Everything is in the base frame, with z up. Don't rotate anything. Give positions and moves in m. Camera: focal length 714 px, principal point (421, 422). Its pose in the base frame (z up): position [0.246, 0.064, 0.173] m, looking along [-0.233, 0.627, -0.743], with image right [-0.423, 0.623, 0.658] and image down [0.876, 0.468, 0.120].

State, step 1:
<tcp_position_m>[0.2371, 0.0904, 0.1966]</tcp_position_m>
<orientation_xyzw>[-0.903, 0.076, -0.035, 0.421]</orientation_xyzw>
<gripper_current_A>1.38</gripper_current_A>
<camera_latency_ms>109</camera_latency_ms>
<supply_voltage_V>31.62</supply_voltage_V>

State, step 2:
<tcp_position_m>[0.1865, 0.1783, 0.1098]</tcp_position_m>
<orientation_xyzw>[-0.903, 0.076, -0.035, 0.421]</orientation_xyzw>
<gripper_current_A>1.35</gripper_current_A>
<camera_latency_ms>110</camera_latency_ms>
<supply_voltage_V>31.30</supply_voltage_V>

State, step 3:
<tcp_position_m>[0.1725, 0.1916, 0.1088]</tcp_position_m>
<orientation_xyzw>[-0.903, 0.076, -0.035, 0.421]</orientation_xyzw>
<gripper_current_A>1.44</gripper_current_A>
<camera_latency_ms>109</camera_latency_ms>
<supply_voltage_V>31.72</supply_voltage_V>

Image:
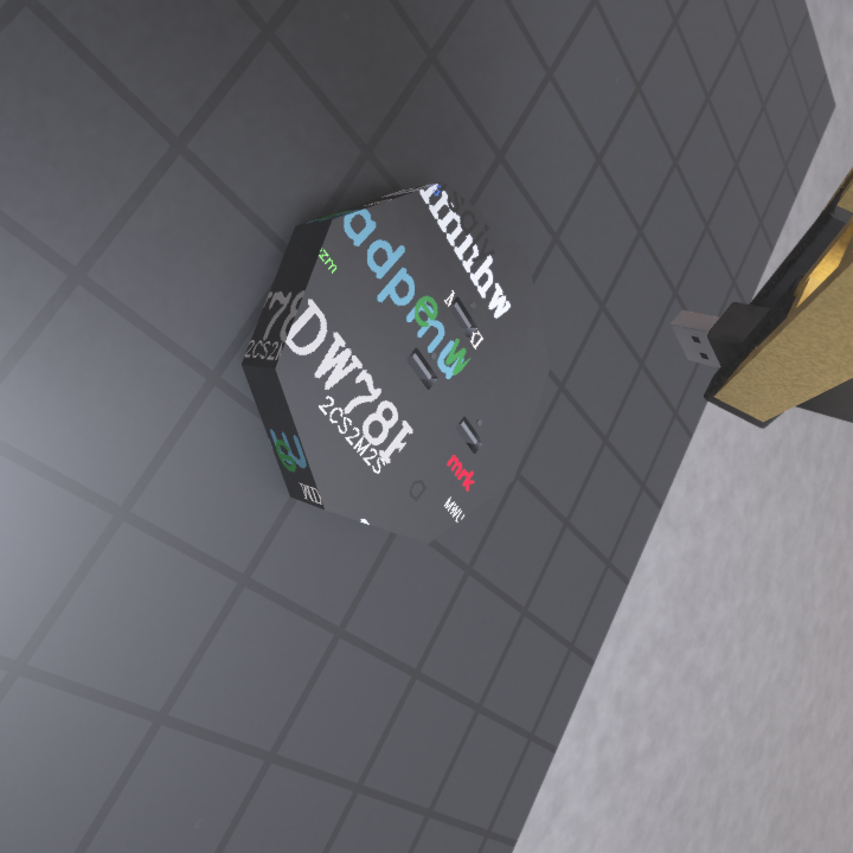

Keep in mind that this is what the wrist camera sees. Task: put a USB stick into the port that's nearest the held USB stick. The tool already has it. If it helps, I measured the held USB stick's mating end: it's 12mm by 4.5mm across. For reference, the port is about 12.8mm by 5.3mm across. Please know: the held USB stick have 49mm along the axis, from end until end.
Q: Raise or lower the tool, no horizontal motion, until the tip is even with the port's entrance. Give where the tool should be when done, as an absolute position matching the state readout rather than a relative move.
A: [0.1725, 0.1916, 0.0351]

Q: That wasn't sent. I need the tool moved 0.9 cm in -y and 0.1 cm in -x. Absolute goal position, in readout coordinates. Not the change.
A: [0.1715, 0.1826, 0.1088]

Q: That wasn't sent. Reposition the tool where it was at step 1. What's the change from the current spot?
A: [0.0646, -0.1012, 0.0878]
